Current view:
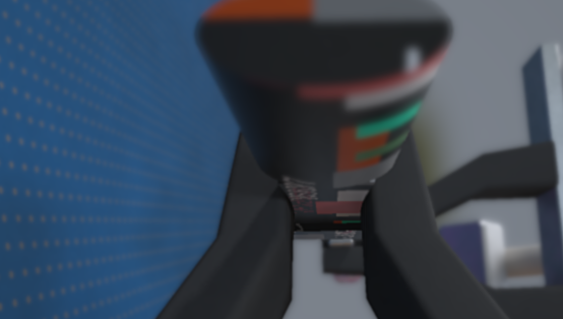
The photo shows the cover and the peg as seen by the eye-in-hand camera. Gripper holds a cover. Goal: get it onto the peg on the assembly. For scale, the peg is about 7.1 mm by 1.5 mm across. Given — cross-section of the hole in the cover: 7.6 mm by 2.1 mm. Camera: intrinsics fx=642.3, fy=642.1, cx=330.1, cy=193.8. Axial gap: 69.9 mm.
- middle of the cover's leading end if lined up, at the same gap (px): (331, 197)
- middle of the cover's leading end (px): (327, 217)
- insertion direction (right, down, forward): [0.04, 0.19, 0.98]
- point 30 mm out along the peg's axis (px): (337, 227)
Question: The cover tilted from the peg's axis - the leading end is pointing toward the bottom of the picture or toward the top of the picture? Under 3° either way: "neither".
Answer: neither
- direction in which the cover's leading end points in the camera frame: [0.00, 0.17, 0.99]
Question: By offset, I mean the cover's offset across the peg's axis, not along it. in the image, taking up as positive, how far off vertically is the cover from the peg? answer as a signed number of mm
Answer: -4 mm
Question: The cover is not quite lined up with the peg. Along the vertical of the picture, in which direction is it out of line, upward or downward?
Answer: Downward
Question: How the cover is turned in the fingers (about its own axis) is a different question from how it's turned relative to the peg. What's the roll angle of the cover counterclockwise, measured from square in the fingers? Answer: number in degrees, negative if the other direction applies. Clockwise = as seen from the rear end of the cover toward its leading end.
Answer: 0
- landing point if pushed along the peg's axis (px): (338, 255)
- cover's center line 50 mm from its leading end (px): (326, 153)
